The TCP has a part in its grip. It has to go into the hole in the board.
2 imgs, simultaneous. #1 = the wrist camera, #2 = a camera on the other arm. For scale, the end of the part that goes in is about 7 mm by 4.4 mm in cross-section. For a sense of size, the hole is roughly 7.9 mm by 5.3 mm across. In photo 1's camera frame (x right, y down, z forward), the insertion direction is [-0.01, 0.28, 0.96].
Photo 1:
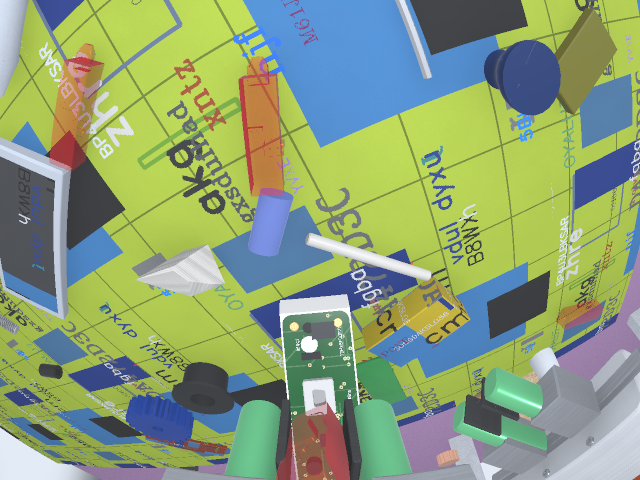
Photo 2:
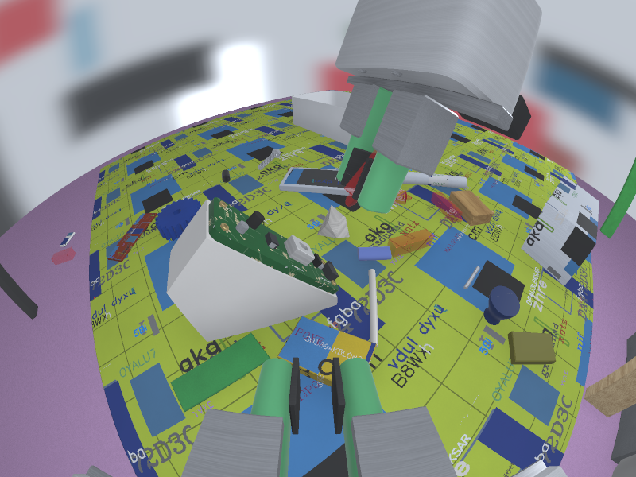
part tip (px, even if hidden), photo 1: x=320, y=417
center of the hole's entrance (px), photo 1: x=319, y=397
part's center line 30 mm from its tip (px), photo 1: x=316, y=461
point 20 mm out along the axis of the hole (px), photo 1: x=319, y=407
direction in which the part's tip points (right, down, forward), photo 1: [0.03, 0.16, 0.99]
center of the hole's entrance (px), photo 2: x=303, y=246
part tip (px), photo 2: x=347, y=205
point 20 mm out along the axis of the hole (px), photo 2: x=327, y=223
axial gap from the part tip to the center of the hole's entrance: 35.7 mm
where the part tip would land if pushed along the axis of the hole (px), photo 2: x=303, y=246
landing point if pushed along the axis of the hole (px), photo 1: x=319, y=397
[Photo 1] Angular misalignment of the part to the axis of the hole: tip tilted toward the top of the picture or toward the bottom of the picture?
up
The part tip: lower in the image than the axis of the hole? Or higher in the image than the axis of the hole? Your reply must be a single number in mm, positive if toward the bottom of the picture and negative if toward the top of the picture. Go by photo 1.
0.0
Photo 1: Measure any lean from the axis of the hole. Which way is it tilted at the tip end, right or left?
right
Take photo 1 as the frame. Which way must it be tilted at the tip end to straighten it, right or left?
left
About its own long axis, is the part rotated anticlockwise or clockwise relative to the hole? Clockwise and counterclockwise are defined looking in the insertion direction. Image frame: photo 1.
anticlockwise
